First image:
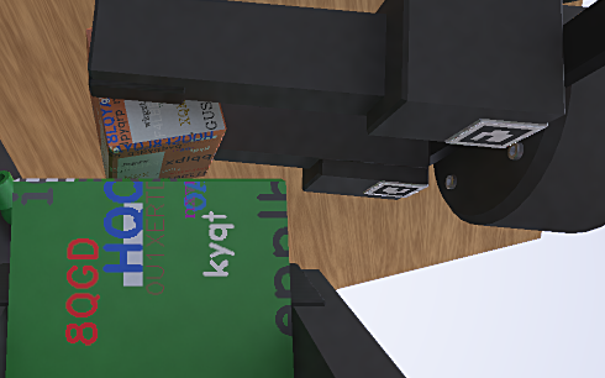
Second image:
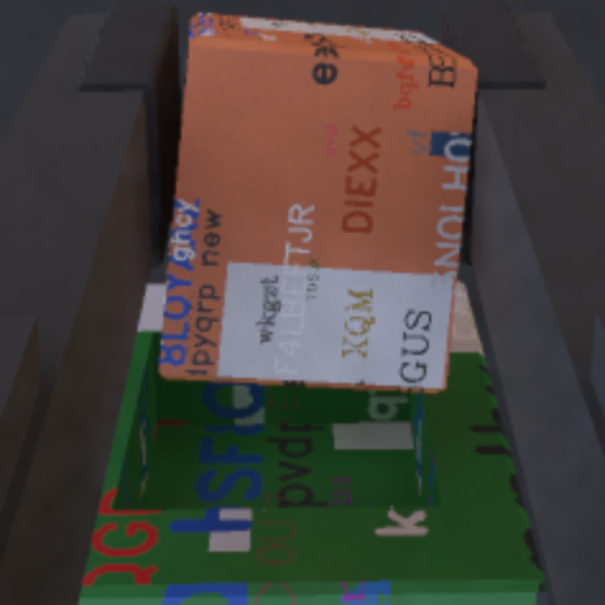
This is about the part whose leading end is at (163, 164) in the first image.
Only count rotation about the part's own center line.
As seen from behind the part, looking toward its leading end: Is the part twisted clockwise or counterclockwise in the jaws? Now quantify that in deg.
Counterclockwise, 5 degrees
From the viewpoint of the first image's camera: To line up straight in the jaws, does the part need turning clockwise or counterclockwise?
Counterclockwise
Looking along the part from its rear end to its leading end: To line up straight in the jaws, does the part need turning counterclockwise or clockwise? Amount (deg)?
Clockwise, 5 degrees
